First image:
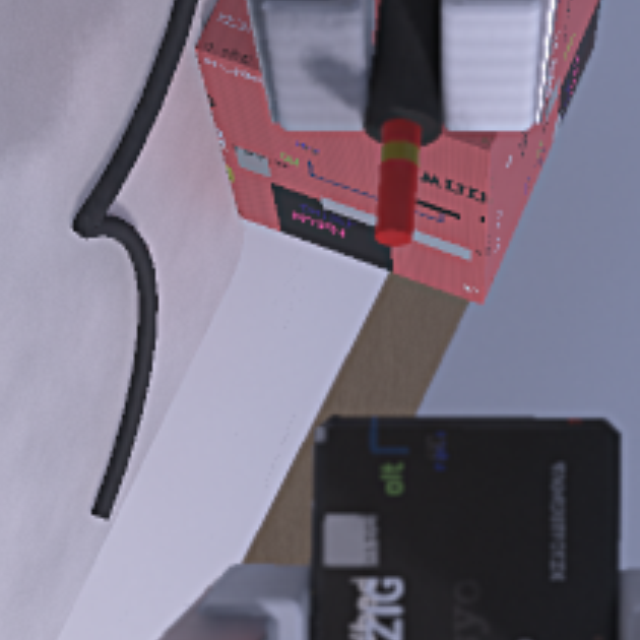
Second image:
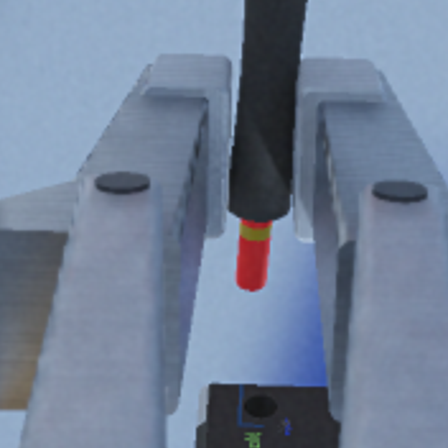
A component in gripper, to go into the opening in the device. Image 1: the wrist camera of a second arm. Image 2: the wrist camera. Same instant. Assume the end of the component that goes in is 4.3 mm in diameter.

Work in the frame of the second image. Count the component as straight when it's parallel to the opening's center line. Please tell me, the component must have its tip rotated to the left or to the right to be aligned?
To the right.
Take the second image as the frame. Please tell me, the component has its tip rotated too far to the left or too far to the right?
Too far to the left.
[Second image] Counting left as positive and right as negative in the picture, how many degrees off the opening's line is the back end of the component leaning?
-3°
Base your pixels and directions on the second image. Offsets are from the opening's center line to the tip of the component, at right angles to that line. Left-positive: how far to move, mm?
-2.0 mm
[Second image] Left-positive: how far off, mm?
2.0 mm
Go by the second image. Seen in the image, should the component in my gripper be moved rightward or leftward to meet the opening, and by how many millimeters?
Rightward, 2.0 mm
